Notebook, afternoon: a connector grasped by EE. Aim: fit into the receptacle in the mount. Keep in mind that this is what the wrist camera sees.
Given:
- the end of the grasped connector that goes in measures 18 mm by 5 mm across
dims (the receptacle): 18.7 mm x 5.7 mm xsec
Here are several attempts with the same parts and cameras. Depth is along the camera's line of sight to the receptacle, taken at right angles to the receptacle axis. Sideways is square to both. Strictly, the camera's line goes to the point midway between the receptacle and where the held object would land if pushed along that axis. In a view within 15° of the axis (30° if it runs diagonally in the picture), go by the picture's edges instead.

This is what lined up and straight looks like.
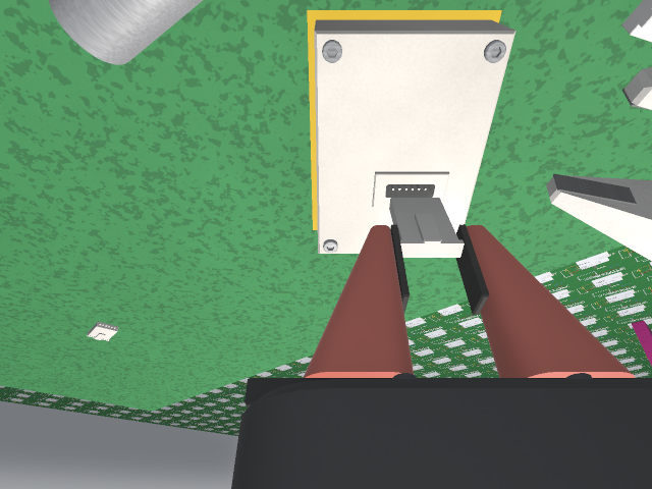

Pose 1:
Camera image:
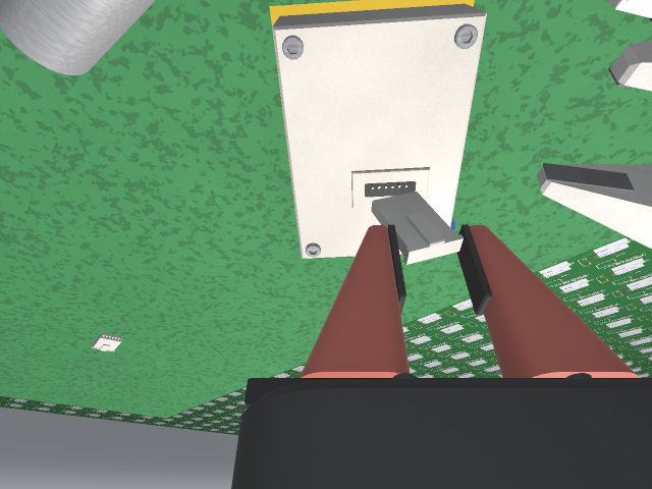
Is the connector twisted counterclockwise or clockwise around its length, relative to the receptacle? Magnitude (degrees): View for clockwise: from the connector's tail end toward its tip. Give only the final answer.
Clockwise, 3°
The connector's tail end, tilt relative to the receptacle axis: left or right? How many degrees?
Right, 17°
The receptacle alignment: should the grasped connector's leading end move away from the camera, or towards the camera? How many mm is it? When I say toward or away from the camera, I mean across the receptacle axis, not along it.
Towards, 3 mm
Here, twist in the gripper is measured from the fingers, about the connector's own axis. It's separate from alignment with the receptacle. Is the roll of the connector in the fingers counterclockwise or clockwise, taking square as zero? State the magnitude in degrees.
Clockwise, 1°
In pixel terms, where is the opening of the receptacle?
[390, 189]

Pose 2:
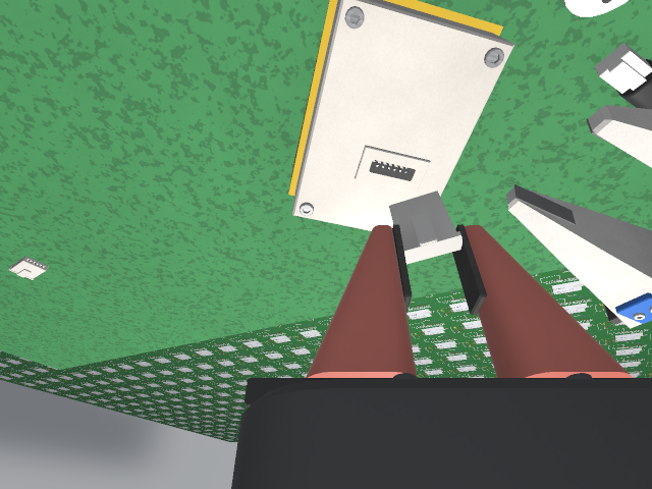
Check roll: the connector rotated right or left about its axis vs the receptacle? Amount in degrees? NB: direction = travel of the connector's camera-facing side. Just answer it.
Left, 34°
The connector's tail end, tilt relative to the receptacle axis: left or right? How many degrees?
0°
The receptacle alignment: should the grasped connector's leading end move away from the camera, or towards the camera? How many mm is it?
Towards, 3 mm
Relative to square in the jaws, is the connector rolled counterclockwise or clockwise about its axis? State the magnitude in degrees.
Counterclockwise, 20°
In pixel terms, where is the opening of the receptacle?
[392, 170]
